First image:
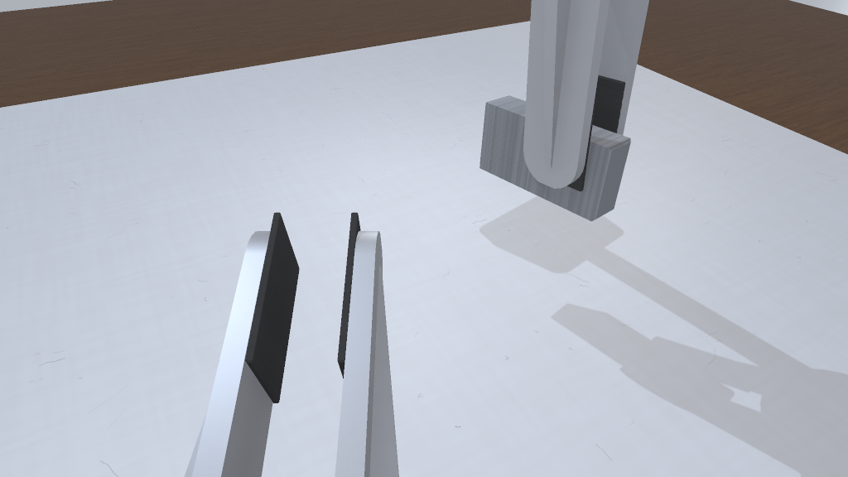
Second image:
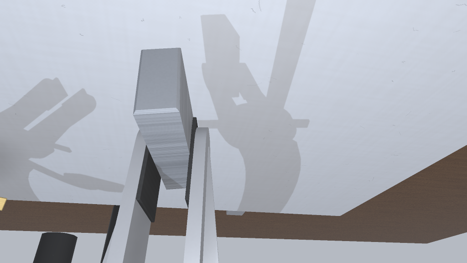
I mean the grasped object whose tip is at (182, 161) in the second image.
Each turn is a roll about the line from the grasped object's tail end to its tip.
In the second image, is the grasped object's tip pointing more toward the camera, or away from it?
Away
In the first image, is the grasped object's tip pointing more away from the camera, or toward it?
Toward
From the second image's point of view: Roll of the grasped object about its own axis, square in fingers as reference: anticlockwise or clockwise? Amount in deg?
5° anticlockwise
